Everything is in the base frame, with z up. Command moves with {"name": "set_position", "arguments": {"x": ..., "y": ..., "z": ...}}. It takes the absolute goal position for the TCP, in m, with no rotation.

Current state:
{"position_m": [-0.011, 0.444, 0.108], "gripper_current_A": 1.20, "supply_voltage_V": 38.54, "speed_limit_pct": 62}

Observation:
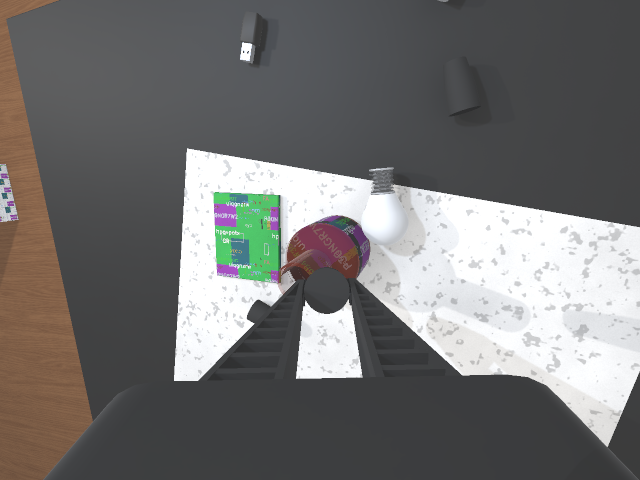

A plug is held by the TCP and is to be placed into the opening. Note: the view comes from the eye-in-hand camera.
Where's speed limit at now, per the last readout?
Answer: 62%
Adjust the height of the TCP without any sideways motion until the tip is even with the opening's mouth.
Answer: {"name": "set_position", "arguments": {"x": -0.011, "y": 0.444, "z": 0.100}}
